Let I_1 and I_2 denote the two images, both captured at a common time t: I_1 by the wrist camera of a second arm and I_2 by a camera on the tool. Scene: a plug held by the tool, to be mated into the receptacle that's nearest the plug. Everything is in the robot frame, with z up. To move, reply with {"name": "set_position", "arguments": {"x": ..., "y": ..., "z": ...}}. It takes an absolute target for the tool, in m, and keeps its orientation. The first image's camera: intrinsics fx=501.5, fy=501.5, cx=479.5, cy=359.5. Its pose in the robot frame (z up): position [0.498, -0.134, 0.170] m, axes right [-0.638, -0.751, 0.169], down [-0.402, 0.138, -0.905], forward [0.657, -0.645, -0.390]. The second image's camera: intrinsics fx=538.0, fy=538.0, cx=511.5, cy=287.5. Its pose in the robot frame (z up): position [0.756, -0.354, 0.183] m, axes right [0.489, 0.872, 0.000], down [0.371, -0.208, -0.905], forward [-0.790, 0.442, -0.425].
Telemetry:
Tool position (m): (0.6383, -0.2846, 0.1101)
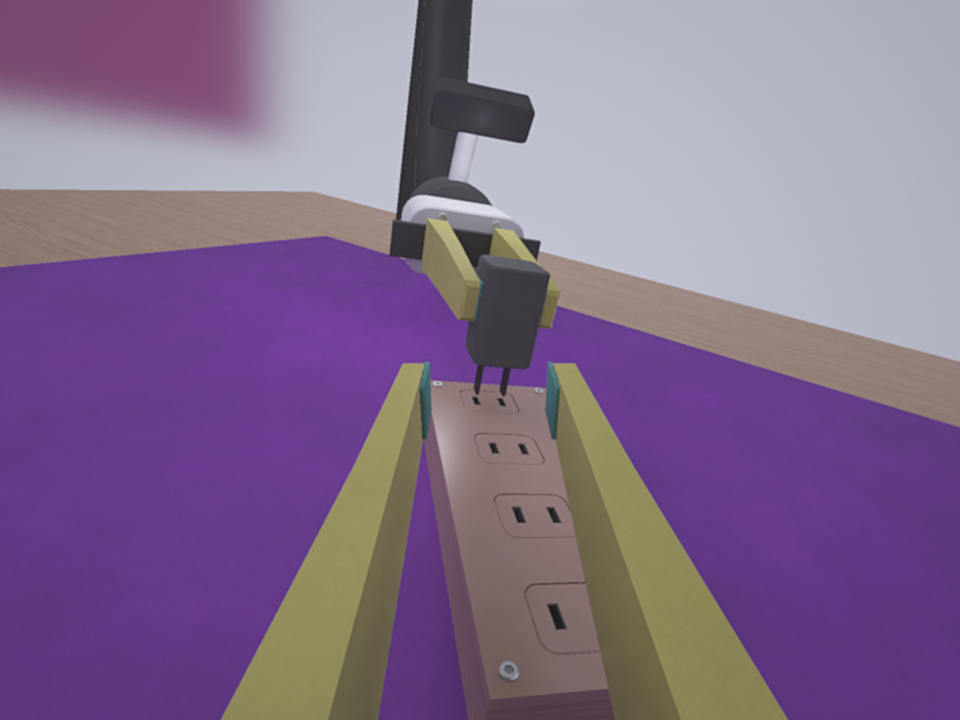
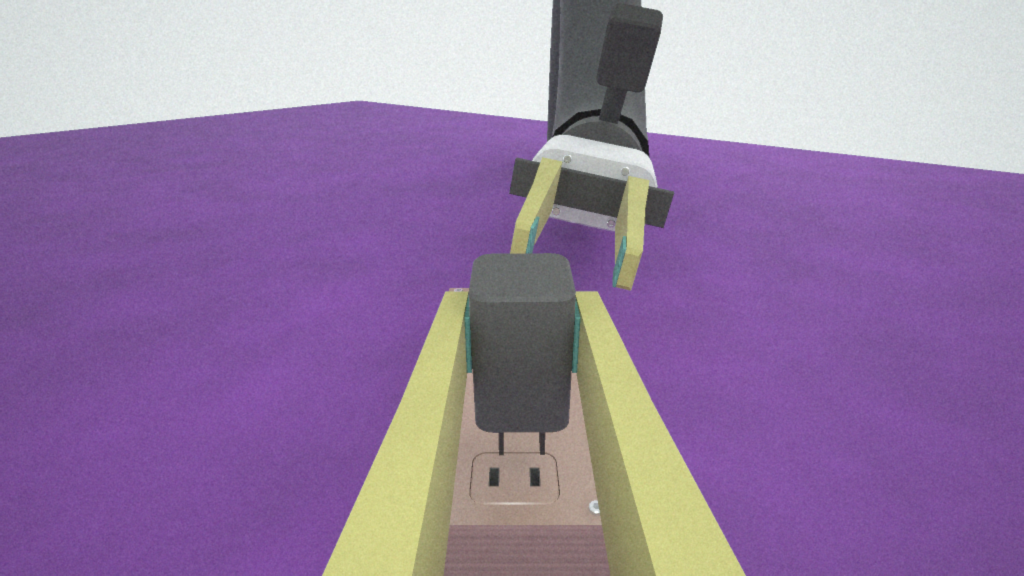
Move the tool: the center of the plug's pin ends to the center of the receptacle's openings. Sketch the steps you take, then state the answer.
Now at (0.6383, -0.2846, 0.1101)
Move by (0.0031, -0.0043, -0.0069)
x: 0.6383 + 0.0031 = 0.6414
y: -0.2846 - 0.0043 = -0.2889
z: 0.1101 - 0.0069 = 0.1032
=> {"name": "set_position", "arguments": {"x": 0.6414, "y": -0.2889, "z": 0.1032}}
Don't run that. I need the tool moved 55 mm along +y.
{"name": "set_position", "arguments": {"x": 0.6383, "y": -0.2296, "z": 0.1101}}
